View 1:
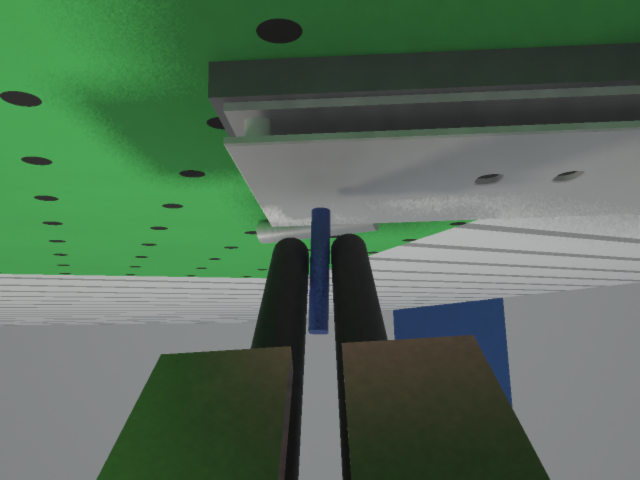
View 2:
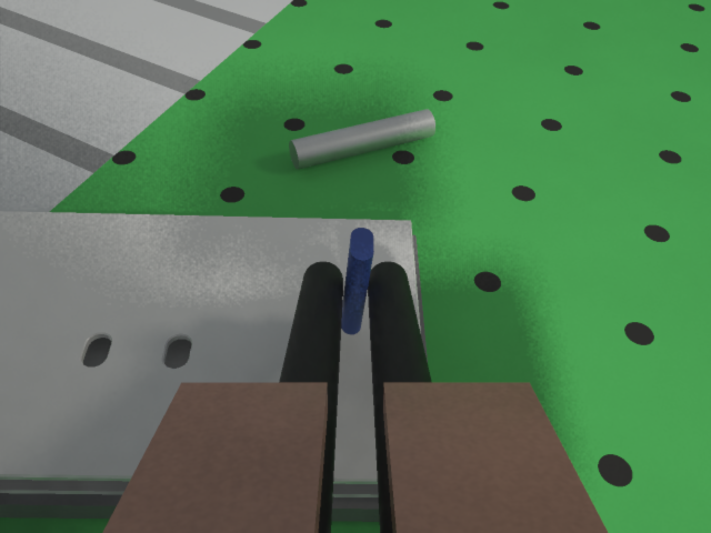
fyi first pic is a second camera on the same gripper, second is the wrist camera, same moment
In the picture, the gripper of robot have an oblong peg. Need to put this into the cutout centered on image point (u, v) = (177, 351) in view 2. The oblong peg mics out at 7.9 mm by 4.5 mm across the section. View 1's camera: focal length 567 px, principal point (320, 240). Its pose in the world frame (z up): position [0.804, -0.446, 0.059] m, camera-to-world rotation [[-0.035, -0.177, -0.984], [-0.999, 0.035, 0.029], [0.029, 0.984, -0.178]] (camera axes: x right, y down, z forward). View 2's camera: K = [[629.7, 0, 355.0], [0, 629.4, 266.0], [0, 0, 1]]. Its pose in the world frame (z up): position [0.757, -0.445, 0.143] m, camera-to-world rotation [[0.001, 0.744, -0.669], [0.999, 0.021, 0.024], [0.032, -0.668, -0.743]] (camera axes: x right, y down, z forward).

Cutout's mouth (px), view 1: (488, 180)
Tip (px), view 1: (321, 213)
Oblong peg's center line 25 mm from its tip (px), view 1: (318, 315)
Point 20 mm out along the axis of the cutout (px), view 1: (496, 265)
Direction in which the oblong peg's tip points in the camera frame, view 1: [0.02, -0.96, 0.29]
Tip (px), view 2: (351, 319)
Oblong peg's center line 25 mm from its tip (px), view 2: (360, 255)
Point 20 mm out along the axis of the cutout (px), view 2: (159, 294)
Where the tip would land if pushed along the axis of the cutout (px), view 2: (350, 332)
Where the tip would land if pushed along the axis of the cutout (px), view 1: (320, 193)
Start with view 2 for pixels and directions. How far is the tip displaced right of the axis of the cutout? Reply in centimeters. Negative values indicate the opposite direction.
4.0
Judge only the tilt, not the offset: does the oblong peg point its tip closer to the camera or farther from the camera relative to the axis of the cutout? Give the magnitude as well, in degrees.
Farther, 7.2°
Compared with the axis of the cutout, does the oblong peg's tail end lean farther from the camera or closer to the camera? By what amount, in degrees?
Closer, 7.2°
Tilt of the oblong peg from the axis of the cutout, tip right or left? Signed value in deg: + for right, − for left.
-1.3
